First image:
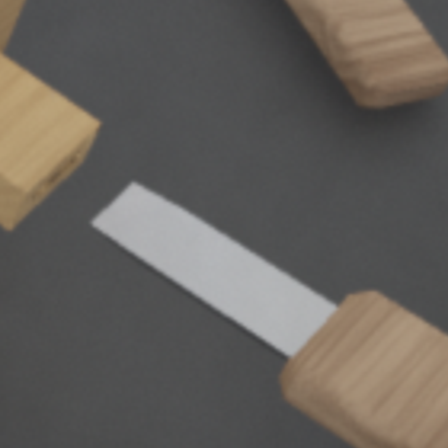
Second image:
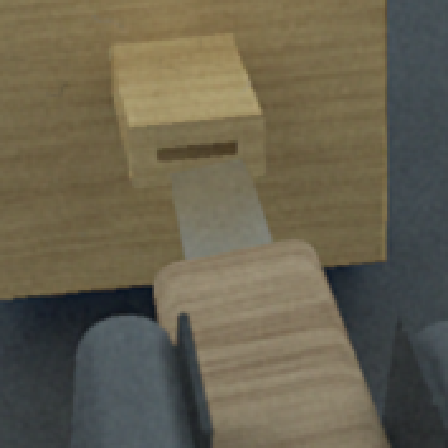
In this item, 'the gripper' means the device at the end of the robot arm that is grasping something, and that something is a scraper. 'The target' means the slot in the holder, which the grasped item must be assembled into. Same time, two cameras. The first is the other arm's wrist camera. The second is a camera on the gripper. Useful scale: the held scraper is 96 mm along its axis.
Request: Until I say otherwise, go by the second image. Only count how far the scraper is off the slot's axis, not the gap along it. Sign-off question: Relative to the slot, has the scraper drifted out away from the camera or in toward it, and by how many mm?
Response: In toward the camera, 2.3 mm
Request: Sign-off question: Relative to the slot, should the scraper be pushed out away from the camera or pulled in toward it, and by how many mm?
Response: Out away from the camera, 2.3 mm
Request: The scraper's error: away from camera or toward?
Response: Toward the camera.
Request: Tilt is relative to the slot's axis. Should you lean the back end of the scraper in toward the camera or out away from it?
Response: away
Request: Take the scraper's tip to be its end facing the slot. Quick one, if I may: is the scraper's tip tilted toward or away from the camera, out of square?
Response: Away
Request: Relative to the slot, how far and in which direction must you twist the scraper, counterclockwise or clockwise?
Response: Twist it 8° clockwise.
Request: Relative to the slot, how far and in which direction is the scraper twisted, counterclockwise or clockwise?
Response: It's twisted 8° counterclockwise.
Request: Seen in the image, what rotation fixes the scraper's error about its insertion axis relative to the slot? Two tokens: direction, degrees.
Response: clockwise 8
